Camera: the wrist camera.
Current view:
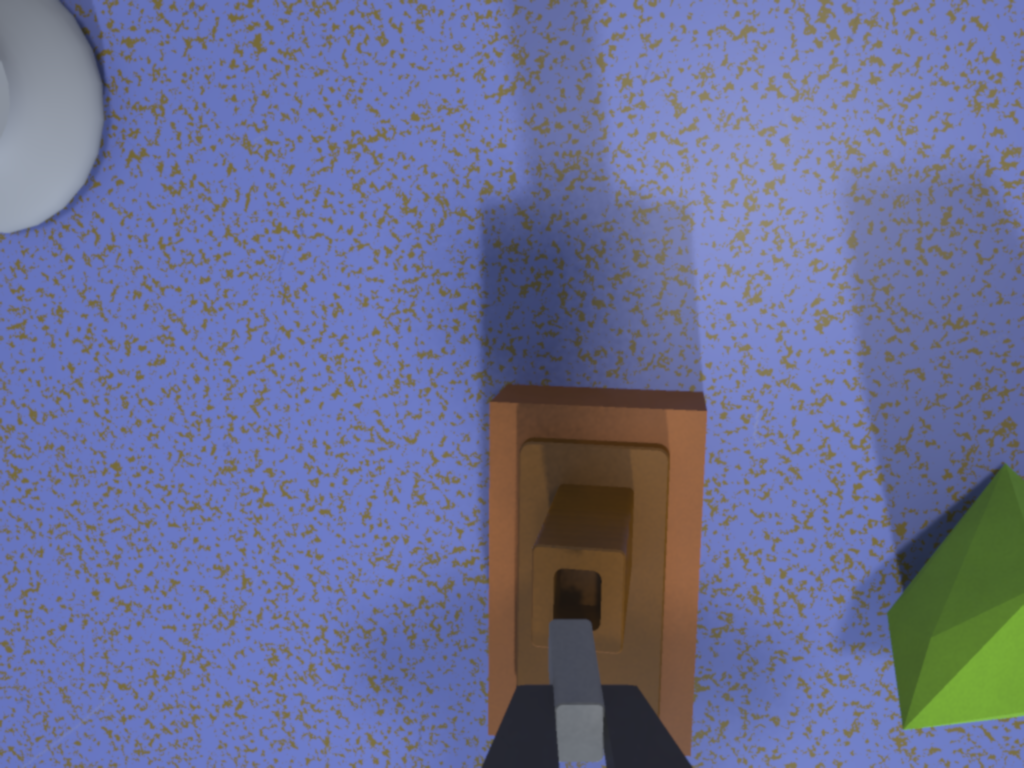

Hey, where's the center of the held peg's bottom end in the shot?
(569, 645)
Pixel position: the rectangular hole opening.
(577, 600)
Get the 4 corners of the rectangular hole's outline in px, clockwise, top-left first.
(553, 567), (602, 571), (600, 632), (552, 628)
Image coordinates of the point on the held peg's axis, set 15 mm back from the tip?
(574, 692)
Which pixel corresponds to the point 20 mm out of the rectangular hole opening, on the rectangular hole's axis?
(566, 644)
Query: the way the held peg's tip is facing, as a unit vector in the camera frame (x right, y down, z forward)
[0.00, -0.28, 0.96]
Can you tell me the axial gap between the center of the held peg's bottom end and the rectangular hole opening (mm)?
11
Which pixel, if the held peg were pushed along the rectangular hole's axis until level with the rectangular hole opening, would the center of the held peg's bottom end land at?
(575, 621)
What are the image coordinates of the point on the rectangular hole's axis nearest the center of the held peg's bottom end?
(571, 622)
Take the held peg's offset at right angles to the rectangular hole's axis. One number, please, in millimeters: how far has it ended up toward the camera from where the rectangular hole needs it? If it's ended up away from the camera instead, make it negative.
-5 mm
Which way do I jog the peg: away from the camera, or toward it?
toward
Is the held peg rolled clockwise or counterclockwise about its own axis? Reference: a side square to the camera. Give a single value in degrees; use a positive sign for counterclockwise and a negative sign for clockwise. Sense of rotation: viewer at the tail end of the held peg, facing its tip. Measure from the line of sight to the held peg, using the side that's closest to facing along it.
-6.6
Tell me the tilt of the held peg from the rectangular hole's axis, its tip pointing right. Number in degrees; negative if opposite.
-10.8
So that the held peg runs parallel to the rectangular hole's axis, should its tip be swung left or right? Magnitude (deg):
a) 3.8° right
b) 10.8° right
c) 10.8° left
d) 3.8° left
b
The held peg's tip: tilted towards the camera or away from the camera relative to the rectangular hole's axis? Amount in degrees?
4.1° towards
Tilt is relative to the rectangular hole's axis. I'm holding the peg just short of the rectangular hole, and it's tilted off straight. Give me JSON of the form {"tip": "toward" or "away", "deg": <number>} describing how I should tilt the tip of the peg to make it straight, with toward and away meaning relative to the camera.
{"tip": "away", "deg": 4.1}
